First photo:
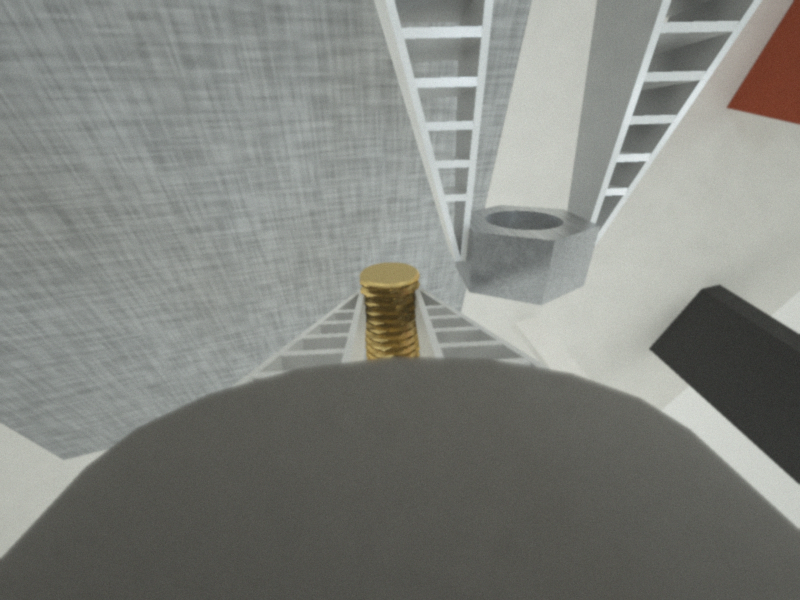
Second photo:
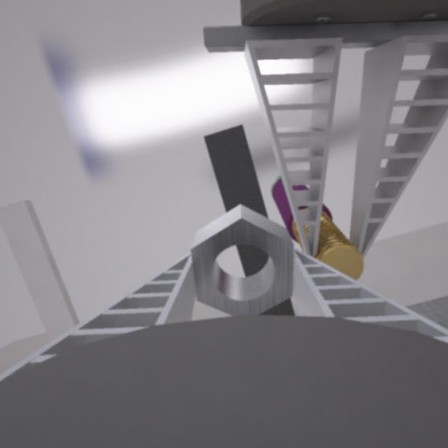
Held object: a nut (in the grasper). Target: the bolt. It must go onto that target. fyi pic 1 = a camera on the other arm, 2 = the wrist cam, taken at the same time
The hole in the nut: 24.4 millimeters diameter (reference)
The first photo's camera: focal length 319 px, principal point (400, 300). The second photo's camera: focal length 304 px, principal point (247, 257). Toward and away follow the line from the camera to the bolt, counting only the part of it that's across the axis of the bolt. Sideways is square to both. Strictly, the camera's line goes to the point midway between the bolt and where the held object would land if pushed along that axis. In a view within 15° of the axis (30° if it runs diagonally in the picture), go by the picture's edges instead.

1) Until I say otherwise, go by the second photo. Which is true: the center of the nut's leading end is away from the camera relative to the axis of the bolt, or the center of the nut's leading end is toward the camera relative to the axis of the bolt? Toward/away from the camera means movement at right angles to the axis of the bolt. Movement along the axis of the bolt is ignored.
Toward
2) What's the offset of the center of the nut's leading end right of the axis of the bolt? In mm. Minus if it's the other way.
-39
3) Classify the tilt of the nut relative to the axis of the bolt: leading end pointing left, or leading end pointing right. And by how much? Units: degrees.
Left, 1°
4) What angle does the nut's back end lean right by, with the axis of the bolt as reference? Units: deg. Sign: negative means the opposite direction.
1
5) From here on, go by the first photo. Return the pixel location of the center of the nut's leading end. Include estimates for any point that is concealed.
(514, 275)
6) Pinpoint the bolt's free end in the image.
(389, 272)
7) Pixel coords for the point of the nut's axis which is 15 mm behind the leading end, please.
(520, 235)
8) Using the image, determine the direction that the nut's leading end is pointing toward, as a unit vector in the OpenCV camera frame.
[0.03, 0.88, 0.48]
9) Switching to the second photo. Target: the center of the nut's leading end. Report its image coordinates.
(242, 253)
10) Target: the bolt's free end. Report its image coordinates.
(339, 269)
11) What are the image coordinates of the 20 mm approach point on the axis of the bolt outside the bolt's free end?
(355, 291)
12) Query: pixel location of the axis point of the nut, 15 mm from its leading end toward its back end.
(243, 267)
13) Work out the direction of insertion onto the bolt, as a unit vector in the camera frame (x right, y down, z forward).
[-0.03, -0.42, 0.91]
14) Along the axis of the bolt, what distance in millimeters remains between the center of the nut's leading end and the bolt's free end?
1 mm
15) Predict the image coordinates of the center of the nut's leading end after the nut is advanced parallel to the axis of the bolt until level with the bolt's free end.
(242, 252)
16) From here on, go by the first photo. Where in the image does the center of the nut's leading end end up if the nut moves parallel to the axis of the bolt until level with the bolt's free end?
(514, 277)
